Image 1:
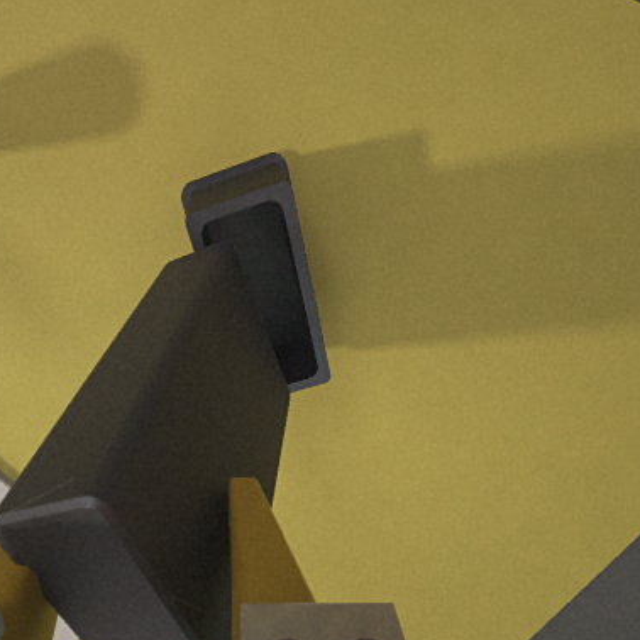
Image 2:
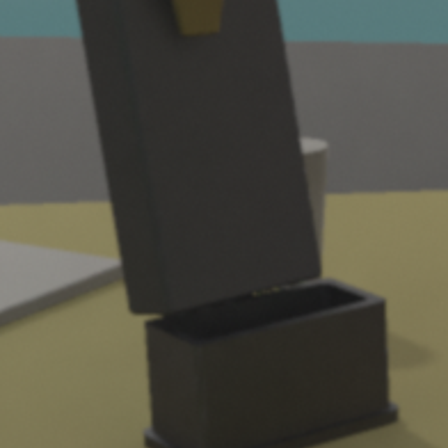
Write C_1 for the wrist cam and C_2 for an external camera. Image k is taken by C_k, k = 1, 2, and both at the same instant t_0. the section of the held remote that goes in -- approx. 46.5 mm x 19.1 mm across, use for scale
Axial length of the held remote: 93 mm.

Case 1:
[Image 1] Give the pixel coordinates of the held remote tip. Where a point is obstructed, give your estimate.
(230, 336)

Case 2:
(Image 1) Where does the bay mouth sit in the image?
(263, 306)

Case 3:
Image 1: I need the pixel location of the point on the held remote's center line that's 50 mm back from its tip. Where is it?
(189, 450)

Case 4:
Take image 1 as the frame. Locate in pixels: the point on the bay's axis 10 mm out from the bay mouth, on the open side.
(266, 320)

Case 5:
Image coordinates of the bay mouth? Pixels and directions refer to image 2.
(266, 310)

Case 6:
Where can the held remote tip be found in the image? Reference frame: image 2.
(228, 295)

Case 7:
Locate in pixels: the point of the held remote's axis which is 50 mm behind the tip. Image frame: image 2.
(193, 88)

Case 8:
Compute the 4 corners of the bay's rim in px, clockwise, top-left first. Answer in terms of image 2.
(157, 321), (326, 281), (372, 299), (200, 341)

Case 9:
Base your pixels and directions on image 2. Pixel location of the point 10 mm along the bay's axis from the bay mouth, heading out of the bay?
(264, 269)

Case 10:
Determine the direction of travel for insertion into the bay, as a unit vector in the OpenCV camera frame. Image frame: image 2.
[0.04, 0.97, 0.24]

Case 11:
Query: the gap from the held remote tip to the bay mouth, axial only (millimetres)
2.2 mm

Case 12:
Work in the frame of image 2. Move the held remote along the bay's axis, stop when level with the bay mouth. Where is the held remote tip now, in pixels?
(228, 304)

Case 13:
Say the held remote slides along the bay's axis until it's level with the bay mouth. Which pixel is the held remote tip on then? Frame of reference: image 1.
(230, 332)

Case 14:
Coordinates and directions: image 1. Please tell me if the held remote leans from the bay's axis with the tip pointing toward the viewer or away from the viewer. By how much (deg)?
Toward, 2°

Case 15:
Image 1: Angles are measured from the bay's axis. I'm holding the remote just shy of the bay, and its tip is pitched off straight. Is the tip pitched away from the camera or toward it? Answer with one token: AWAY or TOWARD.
TOWARD

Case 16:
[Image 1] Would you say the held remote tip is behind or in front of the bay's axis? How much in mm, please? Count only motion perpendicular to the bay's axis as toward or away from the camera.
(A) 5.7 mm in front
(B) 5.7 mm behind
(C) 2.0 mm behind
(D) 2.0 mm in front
B

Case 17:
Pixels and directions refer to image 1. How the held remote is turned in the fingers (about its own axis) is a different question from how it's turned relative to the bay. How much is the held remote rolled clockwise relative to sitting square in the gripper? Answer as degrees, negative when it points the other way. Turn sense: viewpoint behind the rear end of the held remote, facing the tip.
-23

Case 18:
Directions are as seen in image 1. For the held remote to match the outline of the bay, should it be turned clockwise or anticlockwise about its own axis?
Clockwise

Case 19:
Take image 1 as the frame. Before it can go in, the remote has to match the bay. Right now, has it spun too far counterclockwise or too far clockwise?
counterclockwise
